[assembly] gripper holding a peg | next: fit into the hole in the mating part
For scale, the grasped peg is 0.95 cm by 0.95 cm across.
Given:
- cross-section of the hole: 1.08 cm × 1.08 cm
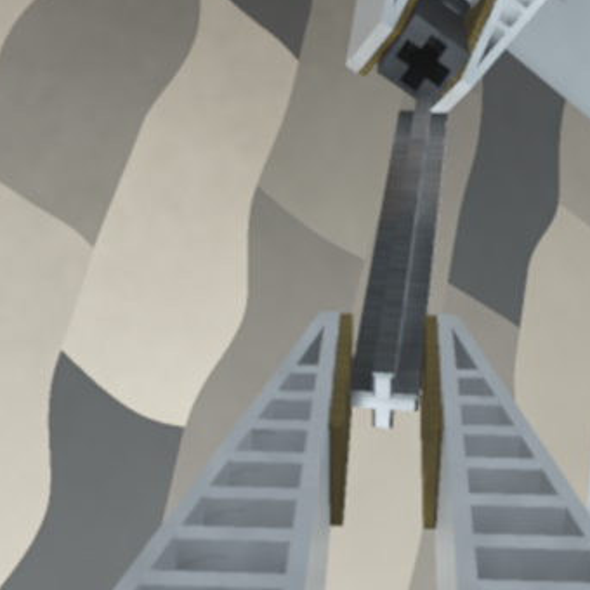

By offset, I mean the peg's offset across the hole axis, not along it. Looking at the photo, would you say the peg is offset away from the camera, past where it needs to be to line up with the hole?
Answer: Yes
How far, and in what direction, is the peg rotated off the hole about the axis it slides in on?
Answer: 33 degrees counterclockwise
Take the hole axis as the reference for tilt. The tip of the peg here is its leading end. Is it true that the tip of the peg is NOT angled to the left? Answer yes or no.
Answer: yes
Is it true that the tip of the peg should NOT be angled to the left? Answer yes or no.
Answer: no
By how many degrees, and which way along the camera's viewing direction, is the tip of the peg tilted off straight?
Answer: 7° toward the camera
